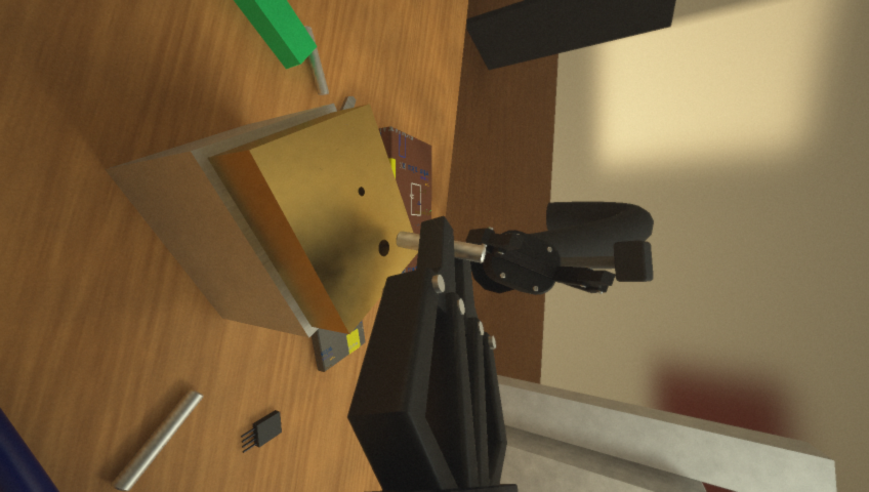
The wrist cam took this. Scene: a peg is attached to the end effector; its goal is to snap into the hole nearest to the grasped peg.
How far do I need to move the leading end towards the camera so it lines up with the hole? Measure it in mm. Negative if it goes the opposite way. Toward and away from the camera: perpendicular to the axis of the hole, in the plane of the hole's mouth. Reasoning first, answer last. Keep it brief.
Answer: Leading end at (398, 238), hole at (384, 248)
Gap along the axis ≈ 5.1 mm
Pushed straight in, it lands at (388, 238)
Its miss has a component of 3.6 px farther from the camera
Scale that way ≈ 1.65 px/mm
Offset = 3.6 / 1.65 = 2.2 mm
Answer: 2.2

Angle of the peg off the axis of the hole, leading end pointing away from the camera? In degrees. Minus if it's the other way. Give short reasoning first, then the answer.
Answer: If it were straight, the peg would be seen about 54° from end-on
It's seen about 69° from end-on
Its back end leans 69 - 54 = 15° farther from the camera, so its leading end points closer to the camera
Answer: -15

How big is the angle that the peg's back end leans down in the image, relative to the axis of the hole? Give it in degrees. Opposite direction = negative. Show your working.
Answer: Leading end at (398, 238)
30 mm back along its center line: (475, 253)
If it were straight, that would be at (470, 239)
The difference has a component of 13.2 px down in the image
At about 2.86 px/mm, that's 13.2 / 2.86 = 4.6 mm
Its back end leans asin(4.6 / 30) = 9° that way, so its leading end points up in the image
Answer: 9

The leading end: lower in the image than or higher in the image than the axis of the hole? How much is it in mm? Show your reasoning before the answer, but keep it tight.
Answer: Leading end at (398, 238), hole at (384, 248)
Gap along the axis ≈ 5.1 mm
Pushed straight in, it lands at (388, 238)
Its miss has a component of 9.6 px up in the image
Scale that way ≈ 2.6 px/mm
Offset = 9.6 / 2.6 = 3.7 mm
Answer: Higher, 3.7 mm

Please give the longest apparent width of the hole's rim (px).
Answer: 17 px

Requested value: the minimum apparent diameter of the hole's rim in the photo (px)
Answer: 11 px

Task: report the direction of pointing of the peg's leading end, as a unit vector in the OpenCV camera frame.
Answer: [-0.96, -0.18, 0.21]

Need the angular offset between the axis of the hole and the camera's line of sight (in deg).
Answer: 51°

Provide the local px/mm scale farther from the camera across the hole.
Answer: 1.7
